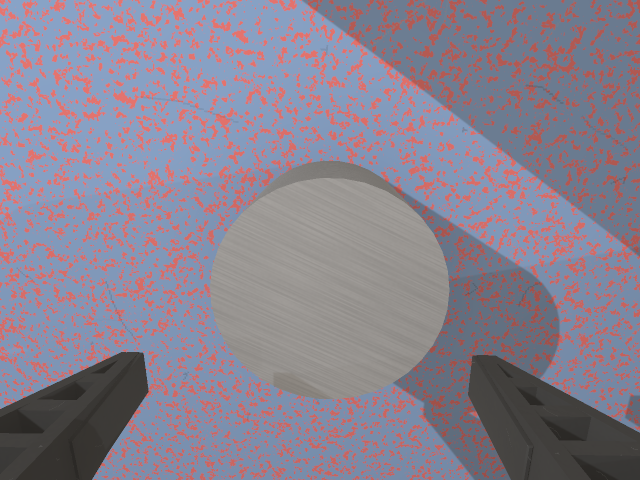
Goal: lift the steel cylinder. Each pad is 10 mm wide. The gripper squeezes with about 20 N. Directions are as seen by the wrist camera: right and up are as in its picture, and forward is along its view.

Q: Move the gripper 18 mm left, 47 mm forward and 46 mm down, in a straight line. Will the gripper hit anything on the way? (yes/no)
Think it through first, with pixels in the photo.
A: Path of the gripper's tip: (306, 373) to (258, 464)
Height above the table: 74 mm to 43 mm
Nothing is in the way.
Answer: no

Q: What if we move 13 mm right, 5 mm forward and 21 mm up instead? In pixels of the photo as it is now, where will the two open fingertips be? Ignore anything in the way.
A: (209, 278) and (517, 279)

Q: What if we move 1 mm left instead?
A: (142, 372) and (465, 375)

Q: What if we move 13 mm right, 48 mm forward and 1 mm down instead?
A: (242, 330) and (457, 331)

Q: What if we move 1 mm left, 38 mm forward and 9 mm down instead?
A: (192, 361) and (421, 364)

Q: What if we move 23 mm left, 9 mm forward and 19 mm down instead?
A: (71, 435) and (364, 439)

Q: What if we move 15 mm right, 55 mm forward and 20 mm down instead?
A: (251, 377) and (456, 379)

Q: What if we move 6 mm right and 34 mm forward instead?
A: (211, 337) and (450, 339)
